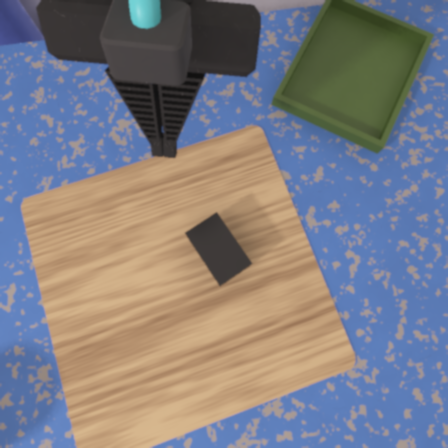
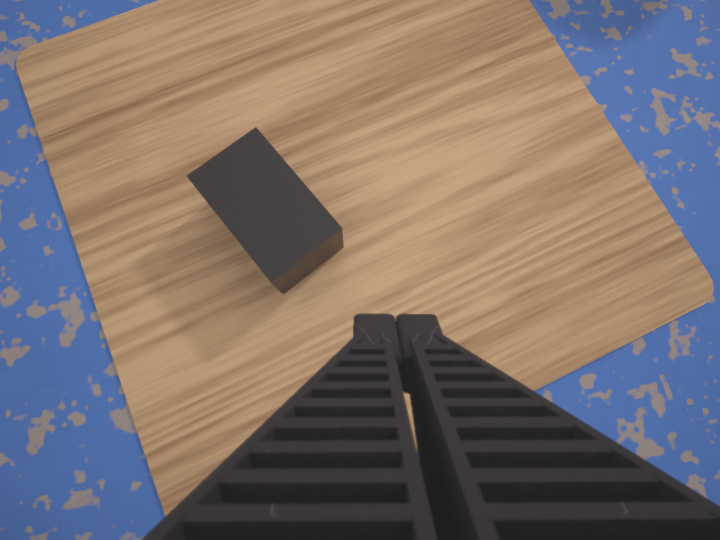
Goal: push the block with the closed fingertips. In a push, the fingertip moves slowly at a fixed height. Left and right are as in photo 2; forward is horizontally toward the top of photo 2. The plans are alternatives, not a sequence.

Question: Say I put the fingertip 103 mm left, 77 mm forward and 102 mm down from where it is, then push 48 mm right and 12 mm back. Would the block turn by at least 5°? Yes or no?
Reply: Yes

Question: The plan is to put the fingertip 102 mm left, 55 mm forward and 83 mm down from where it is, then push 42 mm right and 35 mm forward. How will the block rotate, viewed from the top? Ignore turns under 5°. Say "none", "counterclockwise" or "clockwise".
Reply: clockwise

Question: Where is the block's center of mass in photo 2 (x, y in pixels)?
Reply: (270, 213)

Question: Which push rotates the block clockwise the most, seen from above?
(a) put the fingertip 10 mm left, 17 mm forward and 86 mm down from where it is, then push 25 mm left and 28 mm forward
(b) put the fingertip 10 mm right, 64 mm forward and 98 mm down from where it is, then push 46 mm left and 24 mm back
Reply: (b)
